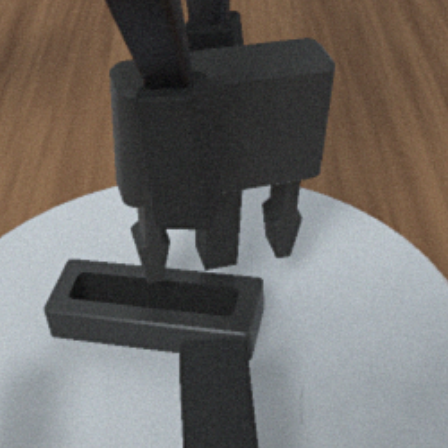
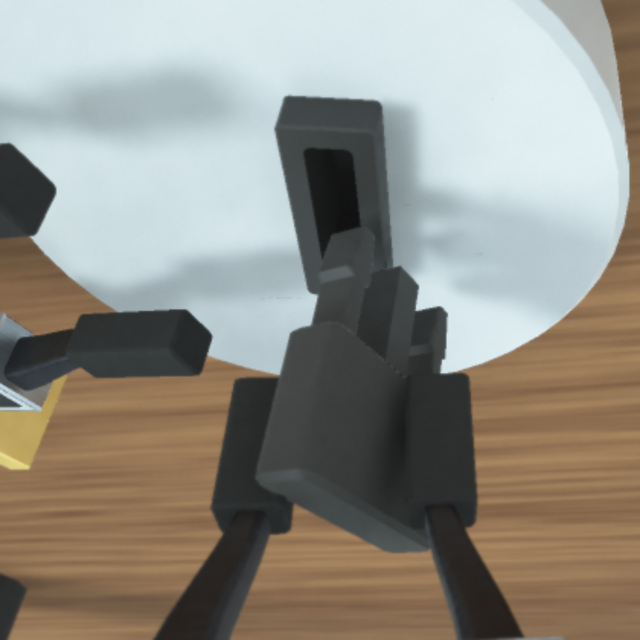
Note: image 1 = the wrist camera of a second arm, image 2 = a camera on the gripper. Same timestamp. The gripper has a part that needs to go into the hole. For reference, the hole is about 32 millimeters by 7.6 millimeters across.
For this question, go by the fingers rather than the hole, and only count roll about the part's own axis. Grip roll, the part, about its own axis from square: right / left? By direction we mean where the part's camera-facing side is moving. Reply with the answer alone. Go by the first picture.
Right

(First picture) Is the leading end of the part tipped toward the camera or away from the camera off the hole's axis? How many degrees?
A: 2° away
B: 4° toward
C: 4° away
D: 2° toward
C

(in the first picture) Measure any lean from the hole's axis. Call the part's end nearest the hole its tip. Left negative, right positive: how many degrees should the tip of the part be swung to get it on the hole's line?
5°

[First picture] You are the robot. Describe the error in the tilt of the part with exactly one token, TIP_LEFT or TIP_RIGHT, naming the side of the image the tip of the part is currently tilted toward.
TIP_LEFT

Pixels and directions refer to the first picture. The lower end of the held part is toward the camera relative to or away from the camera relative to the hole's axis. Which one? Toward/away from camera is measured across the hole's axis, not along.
Away

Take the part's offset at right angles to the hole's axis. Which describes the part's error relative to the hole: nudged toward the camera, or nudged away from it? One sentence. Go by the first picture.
It's nudged away from the camera.

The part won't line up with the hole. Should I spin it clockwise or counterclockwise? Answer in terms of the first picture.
Spin it 28° clockwise.

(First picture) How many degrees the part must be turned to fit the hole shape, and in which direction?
28° clockwise

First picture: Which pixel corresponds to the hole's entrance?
[152, 293]

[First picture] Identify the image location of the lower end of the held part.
[215, 256]

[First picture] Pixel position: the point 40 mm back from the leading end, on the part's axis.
[223, 78]

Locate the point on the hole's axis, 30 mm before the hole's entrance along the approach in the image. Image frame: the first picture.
[132, 162]

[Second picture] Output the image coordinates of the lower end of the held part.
[393, 277]

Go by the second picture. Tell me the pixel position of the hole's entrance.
[337, 223]

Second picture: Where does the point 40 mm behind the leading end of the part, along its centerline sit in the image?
[355, 498]

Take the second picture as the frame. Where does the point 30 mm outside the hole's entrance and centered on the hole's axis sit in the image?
[307, 373]

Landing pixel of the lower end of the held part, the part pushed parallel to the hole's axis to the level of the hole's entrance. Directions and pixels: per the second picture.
[394, 266]

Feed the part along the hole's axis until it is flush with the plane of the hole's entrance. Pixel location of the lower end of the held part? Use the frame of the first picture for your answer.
[216, 266]
